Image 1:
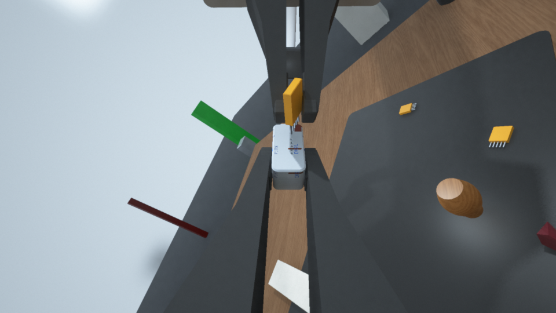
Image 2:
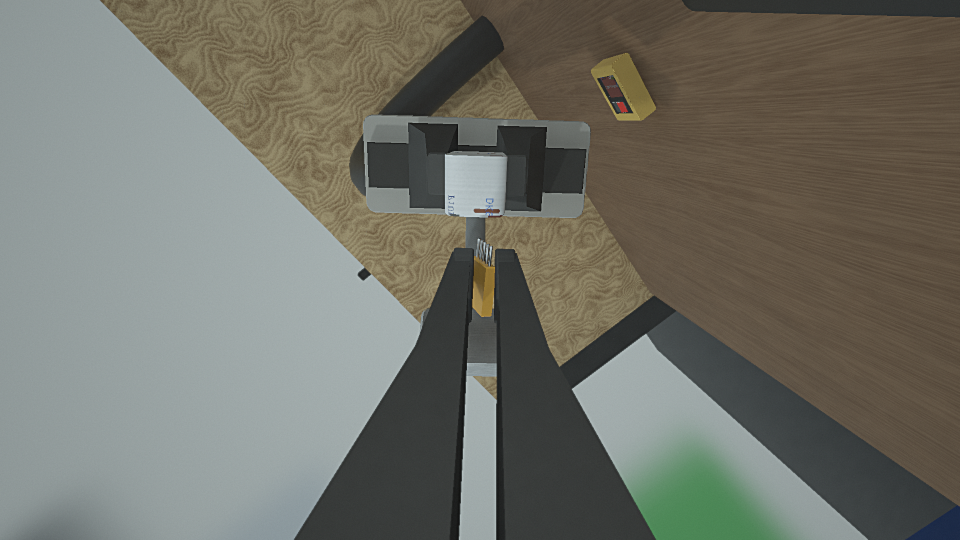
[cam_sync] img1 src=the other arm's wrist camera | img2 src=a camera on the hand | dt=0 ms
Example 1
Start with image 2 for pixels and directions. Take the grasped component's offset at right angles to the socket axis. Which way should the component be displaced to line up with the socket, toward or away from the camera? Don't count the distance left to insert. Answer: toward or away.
away
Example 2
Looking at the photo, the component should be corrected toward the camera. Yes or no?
No
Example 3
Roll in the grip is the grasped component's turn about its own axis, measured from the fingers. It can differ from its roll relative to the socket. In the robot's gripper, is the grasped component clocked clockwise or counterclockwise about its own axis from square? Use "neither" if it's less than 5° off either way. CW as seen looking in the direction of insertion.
Clockwise
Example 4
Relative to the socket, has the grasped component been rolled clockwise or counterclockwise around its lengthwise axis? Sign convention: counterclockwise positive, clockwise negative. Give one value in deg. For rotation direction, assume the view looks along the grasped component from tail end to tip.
-22
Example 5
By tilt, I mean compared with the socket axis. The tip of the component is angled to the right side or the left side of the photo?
It is angled to the right side.
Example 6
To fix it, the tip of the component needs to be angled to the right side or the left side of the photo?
It needs to be angled to the left side.
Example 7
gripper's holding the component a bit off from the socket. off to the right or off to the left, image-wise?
to the right
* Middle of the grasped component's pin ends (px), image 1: (294, 127)
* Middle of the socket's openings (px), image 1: (291, 146)
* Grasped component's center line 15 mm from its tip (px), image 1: (293, 101)
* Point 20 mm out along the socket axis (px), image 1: (292, 115)
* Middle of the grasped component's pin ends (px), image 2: (485, 242)
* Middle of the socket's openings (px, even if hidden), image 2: (481, 206)
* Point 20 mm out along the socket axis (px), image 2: (479, 267)
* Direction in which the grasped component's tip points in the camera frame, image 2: [0.10, -0.96, -0.28]
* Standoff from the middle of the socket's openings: 10.7 mm
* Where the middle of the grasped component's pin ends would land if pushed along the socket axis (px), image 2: (486, 208)
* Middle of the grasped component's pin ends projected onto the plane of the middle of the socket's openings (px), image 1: (294, 142)
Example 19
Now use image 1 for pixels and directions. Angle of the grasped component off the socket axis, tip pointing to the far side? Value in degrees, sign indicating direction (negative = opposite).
-2
